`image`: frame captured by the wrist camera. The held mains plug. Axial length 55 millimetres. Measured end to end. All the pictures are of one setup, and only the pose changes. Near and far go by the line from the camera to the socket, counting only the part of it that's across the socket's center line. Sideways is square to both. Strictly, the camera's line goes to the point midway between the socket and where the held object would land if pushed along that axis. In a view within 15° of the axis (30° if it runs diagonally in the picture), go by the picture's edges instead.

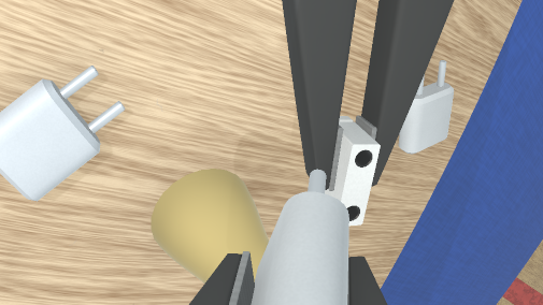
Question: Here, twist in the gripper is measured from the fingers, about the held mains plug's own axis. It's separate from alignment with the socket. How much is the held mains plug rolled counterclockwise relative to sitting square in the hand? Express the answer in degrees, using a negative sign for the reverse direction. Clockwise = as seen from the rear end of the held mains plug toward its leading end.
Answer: -21.4

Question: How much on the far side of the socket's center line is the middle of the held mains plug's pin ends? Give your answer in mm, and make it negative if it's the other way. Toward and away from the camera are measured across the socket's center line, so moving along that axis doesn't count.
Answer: -12

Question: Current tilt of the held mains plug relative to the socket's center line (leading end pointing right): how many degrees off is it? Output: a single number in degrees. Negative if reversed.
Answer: 23.9
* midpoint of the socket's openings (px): (357,186)
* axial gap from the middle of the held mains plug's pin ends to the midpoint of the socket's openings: 6 mm

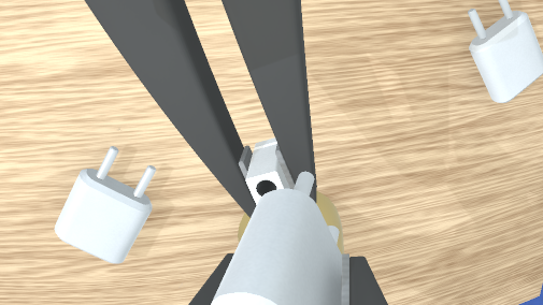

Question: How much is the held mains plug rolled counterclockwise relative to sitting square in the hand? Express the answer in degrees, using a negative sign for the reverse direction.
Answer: 19.8

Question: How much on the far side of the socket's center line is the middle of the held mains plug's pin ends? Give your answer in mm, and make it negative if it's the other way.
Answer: -6

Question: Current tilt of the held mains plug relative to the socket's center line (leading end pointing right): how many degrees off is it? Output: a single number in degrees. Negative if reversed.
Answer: 9.1
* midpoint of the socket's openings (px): (278,216)
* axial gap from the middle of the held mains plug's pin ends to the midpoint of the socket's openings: 1 mm

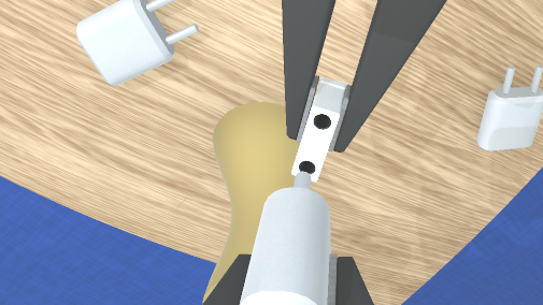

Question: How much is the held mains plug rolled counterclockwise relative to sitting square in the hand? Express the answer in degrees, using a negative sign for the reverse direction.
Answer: 0.0

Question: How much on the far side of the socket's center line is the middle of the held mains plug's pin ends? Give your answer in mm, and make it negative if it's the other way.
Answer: 1

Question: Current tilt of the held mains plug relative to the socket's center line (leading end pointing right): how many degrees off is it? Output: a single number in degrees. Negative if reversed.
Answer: -4.0
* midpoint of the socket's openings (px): (314,145)
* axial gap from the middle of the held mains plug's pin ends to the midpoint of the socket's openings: 30 mm

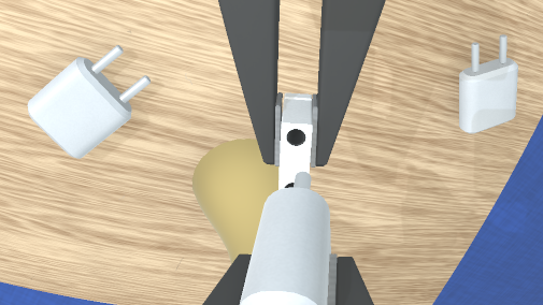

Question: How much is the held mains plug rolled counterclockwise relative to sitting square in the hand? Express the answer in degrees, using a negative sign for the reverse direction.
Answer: 0.0

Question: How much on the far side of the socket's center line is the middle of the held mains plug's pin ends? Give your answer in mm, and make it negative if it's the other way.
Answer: 3

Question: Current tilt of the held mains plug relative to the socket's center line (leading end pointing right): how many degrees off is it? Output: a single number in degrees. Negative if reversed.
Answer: 4.1
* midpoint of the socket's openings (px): (294,164)
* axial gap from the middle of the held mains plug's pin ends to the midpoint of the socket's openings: 18 mm

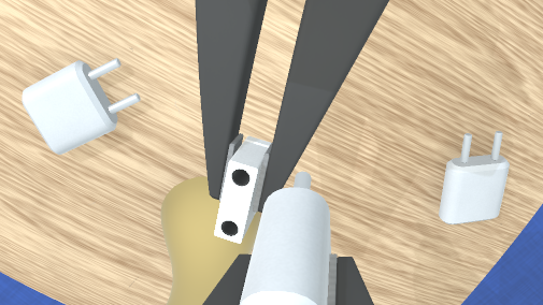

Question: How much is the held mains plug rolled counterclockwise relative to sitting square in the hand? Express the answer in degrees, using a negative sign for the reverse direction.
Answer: 0.0

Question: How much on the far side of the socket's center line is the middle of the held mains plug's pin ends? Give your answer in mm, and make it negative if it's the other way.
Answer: -16

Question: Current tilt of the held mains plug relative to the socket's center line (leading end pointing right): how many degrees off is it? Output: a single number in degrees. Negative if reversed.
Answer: -6.1
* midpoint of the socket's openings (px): (235,203)
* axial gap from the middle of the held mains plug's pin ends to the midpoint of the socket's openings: 11 mm

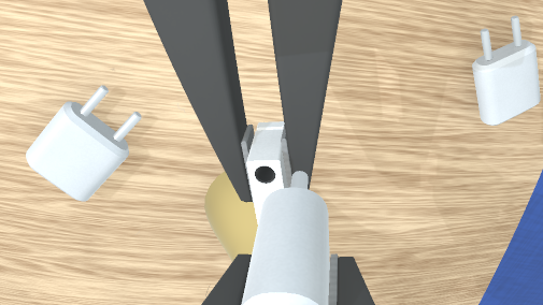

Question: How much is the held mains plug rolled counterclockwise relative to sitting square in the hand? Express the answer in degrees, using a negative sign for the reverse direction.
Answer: 0.0

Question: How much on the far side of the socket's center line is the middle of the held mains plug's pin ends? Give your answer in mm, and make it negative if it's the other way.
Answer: -2

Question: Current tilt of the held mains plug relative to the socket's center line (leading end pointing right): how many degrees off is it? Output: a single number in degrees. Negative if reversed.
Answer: 0.3
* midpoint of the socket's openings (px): (269,202)
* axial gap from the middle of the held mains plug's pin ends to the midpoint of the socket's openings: 2 mm

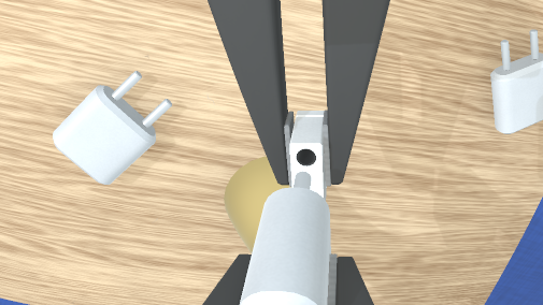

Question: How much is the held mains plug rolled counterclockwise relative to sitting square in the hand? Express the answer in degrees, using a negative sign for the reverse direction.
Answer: 0.0

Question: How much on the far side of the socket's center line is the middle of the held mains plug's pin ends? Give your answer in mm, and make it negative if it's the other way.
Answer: 0

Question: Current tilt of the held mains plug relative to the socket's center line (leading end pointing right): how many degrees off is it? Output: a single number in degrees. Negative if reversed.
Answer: 0.0
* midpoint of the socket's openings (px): (307,185)
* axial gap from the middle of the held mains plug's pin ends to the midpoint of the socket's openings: 11 mm

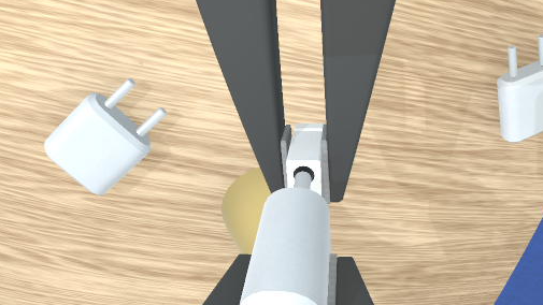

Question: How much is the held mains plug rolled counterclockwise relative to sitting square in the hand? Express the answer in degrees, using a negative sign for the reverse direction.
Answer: 0.0

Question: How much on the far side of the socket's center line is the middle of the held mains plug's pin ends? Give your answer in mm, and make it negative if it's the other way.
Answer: 0

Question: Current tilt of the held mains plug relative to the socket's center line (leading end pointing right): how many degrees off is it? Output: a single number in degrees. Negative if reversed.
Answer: -0.3
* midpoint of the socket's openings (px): (305,203)
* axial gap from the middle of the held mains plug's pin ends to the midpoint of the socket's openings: 2 mm
